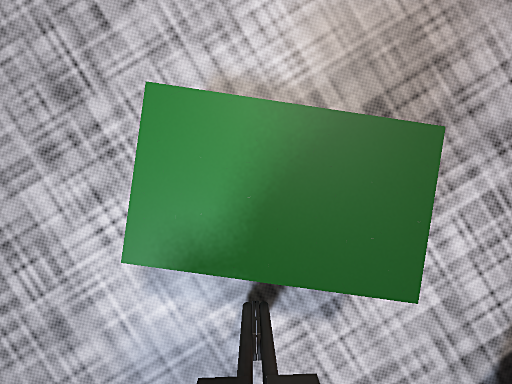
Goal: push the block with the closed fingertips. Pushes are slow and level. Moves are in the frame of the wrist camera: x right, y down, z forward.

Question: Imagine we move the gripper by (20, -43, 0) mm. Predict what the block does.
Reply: It slides, and turns counterclockwise by about 15° (seen from above).
